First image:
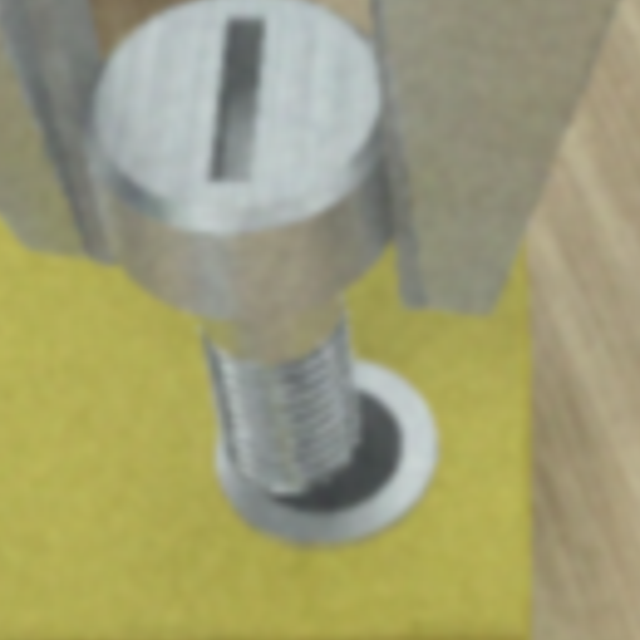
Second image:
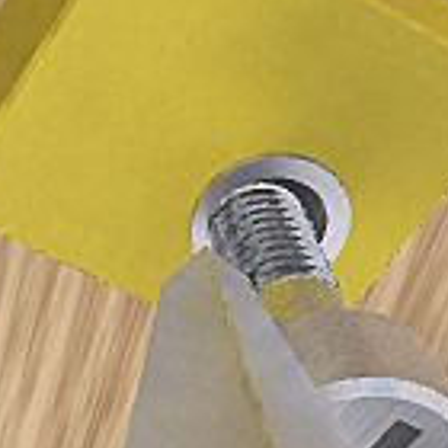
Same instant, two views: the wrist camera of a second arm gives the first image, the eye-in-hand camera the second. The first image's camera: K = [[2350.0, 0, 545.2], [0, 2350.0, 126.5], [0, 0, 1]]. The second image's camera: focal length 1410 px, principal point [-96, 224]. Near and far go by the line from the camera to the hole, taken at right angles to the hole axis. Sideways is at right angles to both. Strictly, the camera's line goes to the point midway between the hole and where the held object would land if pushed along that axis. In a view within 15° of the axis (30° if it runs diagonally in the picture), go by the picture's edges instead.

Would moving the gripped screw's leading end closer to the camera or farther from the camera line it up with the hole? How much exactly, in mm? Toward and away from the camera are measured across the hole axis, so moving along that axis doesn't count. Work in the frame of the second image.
farther, 2 mm
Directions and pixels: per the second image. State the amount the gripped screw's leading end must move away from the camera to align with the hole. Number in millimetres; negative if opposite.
2
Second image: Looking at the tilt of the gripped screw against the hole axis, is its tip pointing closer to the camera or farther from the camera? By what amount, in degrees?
closer, 1.8 degrees
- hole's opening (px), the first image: [326, 447]
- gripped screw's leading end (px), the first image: [291, 436]
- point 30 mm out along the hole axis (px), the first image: [292, 228]
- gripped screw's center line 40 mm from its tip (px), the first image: [244, 139]
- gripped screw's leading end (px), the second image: [255, 223]
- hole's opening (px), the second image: [271, 227]
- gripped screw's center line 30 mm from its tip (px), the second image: [316, 381]
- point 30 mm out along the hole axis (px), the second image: [336, 375]
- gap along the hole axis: 2 mm
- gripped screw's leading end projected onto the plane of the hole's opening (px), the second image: [252, 216]
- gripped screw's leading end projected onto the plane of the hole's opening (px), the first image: [293, 446]
